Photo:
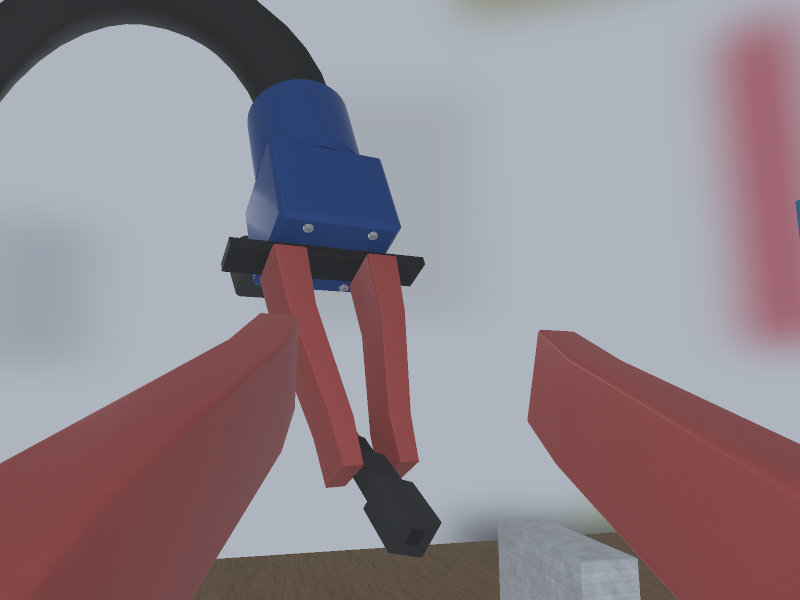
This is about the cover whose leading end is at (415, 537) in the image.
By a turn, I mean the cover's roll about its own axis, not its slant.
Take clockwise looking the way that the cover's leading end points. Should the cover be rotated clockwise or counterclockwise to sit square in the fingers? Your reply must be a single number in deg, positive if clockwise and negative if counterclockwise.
18
